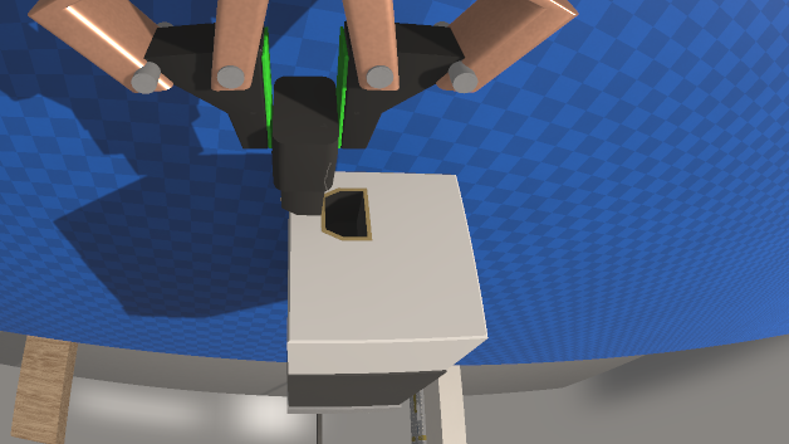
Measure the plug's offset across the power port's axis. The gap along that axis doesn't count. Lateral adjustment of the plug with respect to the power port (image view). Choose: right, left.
Right
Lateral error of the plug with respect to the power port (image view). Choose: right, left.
Left
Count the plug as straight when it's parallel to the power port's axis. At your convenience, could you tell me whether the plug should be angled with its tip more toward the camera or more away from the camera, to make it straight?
Toward
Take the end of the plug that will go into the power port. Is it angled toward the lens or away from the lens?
Away from the lens
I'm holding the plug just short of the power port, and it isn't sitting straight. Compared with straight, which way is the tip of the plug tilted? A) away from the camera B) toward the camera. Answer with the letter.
A
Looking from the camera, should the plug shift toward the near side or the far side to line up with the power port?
Near side
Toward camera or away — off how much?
3.1 mm away from the camera.
